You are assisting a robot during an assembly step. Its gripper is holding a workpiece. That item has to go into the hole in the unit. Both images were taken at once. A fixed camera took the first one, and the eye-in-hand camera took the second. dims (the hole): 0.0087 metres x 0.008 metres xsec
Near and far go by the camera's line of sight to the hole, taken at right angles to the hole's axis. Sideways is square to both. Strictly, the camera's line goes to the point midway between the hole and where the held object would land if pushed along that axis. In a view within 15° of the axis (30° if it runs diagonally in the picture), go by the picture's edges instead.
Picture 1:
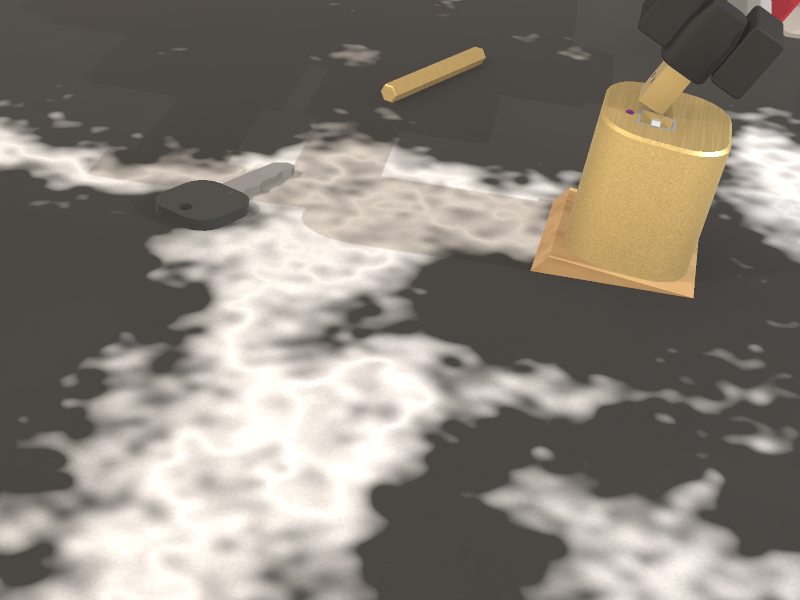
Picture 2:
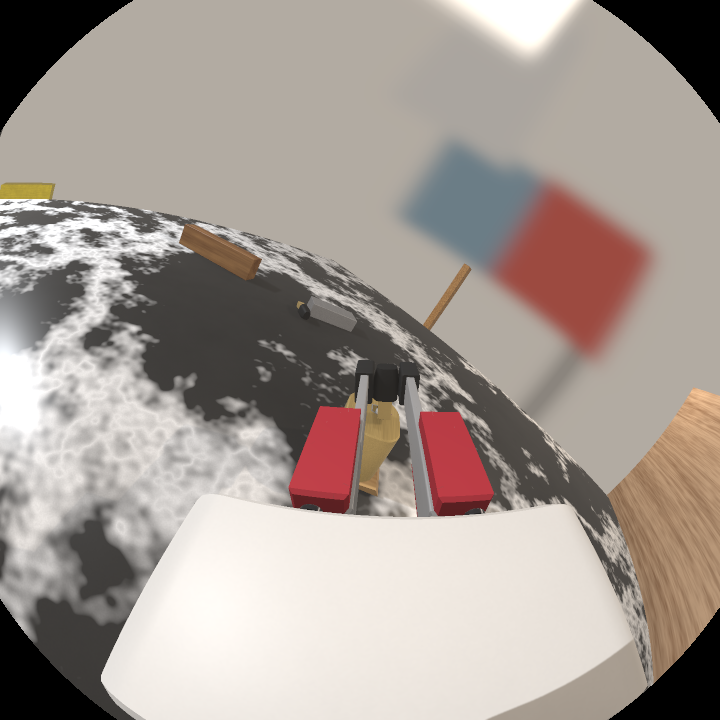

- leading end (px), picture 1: (650, 103)
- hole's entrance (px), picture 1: (657, 120)
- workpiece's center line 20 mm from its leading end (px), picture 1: (702, 41)
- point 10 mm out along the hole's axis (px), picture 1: (668, 82)
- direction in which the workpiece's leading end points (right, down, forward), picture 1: [-0.52, 0.66, 0.55]
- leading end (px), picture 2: (383, 416)
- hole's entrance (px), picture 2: (379, 410)
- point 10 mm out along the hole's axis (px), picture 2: (386, 397)
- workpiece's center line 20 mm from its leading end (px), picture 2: (386, 384)
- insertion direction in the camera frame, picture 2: [-0.39, 0.83, 0.41]
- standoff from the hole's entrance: 0.15 cm
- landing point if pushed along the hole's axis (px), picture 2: (382, 418)
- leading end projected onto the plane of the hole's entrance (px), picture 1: (649, 108)
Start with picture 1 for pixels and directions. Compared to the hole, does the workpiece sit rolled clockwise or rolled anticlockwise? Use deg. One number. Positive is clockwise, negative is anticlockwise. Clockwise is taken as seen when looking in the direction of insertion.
-1
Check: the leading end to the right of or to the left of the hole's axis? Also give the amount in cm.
left, 0.27 cm
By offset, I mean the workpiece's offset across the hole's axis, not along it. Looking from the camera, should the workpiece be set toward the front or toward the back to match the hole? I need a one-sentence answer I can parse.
It should be set toward the front.
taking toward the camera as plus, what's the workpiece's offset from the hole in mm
-6.2 mm
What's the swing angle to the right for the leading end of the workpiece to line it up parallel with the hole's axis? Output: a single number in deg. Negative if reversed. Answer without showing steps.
22
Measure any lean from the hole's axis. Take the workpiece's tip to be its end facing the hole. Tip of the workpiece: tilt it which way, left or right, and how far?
22° to the right
